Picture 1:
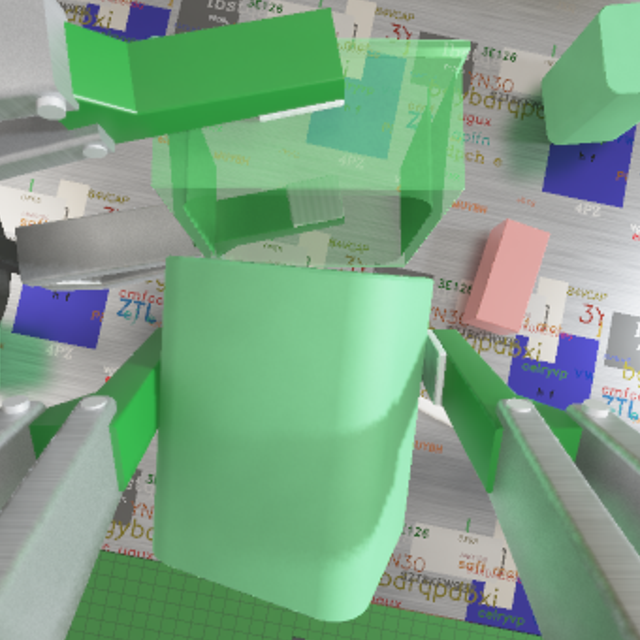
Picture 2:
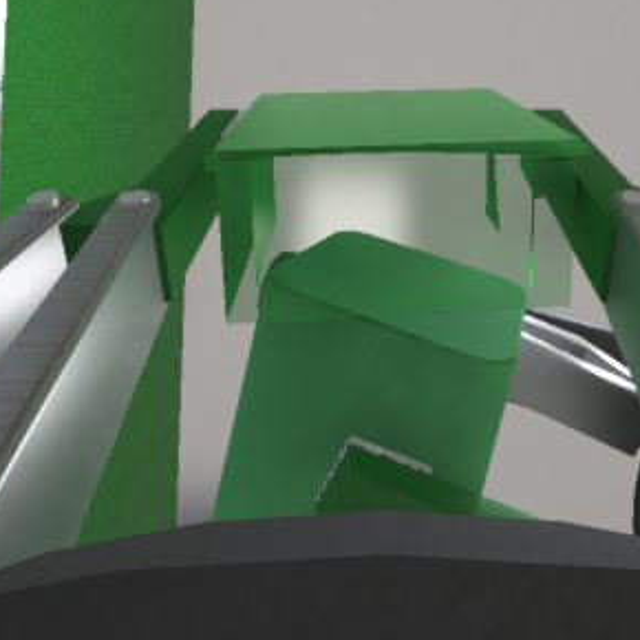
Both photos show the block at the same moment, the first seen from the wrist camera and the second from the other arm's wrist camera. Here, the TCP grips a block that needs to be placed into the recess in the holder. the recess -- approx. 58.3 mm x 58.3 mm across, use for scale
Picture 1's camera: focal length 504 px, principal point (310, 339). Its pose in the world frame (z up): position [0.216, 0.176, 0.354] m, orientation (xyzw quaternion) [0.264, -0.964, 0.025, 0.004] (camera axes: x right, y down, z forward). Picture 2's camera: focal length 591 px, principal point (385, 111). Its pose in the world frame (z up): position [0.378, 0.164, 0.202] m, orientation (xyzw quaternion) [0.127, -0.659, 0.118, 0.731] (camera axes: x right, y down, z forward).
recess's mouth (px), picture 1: (307, 237)
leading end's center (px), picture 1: (311, 267)
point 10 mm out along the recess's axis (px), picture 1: (307, 272)
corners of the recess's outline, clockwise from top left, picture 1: (173, 194), (442, 196), (395, 264), (219, 263)
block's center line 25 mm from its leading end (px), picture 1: (303, 361)
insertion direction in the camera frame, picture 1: [0.01, -0.99, 0.11]
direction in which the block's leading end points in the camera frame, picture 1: [0.09, -0.99, -0.15]
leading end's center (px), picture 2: (409, 281)
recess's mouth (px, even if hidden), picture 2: (388, 246)
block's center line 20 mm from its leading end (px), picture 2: (391, 356)
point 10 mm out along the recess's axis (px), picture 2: (388, 284)
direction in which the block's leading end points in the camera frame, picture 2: [0.23, -0.97, -0.08]
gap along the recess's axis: 10.0 mm
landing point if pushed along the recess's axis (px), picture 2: (409, 243)
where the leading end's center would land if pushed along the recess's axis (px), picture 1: (311, 230)
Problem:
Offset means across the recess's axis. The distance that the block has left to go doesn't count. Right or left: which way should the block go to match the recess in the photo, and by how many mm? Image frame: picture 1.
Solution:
Left, 1.0 mm
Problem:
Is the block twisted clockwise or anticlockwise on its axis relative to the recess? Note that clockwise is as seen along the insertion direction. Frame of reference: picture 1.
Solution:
anticlockwise
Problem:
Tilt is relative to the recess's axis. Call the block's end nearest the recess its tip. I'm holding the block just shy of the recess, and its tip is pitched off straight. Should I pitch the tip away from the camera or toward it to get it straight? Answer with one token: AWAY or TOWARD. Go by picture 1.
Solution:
AWAY
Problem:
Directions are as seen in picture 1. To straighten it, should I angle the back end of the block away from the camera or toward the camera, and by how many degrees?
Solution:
Toward the camera, 15 degrees
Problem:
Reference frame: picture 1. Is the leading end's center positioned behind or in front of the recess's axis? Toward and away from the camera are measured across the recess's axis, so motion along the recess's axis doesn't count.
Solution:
in front
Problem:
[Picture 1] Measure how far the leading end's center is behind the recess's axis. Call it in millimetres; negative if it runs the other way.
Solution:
-5.4
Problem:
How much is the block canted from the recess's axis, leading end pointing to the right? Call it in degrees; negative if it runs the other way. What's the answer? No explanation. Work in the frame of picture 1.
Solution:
5
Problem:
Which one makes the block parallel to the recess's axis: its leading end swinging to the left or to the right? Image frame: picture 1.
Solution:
left
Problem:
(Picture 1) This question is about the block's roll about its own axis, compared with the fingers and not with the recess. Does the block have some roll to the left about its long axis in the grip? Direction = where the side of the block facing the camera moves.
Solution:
yes
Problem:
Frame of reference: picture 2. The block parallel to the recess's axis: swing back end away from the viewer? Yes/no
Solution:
yes
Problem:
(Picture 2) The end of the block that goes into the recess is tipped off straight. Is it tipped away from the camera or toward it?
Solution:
away
